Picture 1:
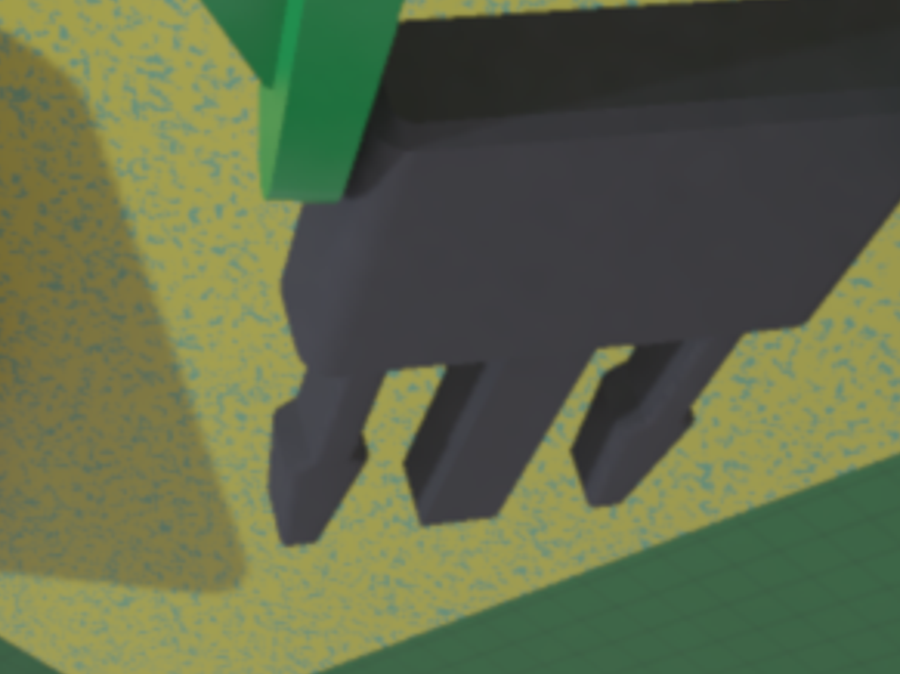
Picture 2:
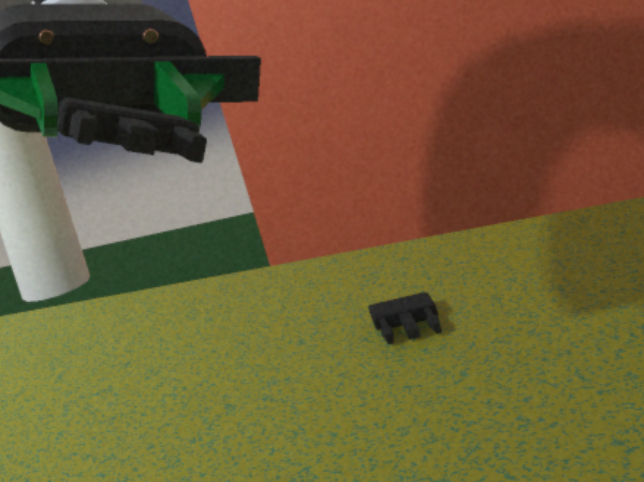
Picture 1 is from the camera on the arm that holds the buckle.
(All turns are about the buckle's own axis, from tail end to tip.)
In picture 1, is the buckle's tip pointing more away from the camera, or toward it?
away

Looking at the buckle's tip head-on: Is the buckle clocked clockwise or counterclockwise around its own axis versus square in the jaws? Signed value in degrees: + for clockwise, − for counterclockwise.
10

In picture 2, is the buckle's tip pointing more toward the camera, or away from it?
toward
